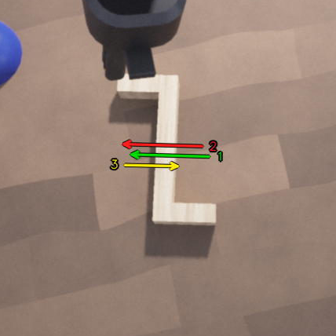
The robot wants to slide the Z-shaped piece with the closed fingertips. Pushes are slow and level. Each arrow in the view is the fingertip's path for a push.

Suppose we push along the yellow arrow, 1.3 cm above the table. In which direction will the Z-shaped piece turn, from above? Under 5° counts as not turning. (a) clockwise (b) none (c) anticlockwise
c

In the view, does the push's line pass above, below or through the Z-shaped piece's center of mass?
Below it

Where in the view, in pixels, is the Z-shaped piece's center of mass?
[166, 149]

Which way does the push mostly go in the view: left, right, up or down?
right

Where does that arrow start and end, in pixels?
From [125, 165] to [177, 166]
